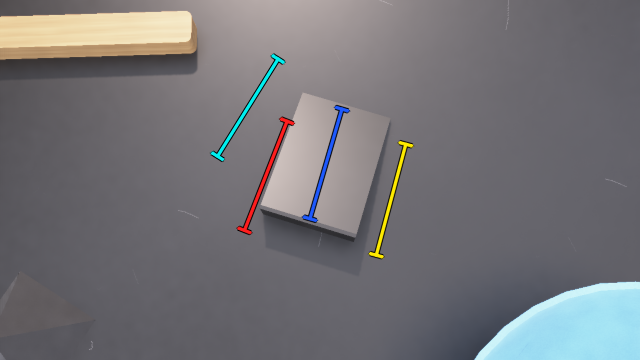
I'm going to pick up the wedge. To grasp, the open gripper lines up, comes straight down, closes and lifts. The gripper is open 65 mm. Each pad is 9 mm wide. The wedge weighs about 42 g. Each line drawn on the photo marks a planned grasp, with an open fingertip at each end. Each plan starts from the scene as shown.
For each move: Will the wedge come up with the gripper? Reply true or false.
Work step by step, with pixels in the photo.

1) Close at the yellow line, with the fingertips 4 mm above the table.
Open fingertips: (376, 255) and (405, 144)
Way in: clear.
Between the pads: nothing. They close 8 mm to the side of it.
Answer: false

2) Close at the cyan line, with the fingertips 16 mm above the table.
Open fingertips: (217, 156) and (278, 59)
Way in: clear.
Between the pads: nothing. They close 27 mm to the side of it.
Answer: false
